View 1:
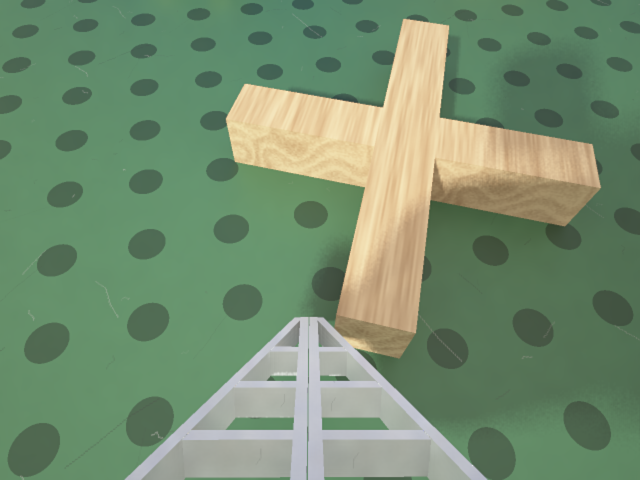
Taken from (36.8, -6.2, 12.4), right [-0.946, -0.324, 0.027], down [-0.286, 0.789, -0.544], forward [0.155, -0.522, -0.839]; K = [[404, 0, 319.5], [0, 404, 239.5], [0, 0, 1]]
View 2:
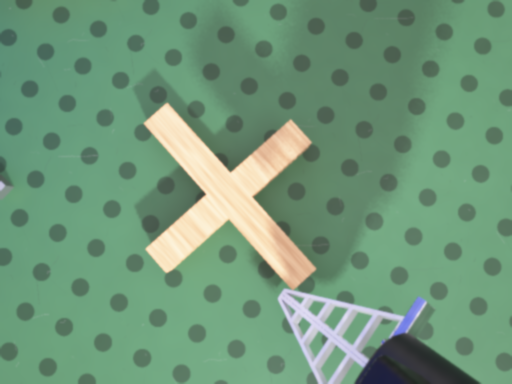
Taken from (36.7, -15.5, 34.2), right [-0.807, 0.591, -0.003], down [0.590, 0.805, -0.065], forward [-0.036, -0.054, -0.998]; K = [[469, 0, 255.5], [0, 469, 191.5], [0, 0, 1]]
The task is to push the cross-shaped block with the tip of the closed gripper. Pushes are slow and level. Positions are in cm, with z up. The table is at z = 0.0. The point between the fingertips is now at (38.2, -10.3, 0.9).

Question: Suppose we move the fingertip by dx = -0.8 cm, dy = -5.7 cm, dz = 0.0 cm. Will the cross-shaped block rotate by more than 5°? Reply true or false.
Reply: true

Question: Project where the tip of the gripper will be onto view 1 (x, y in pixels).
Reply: (380, 195)
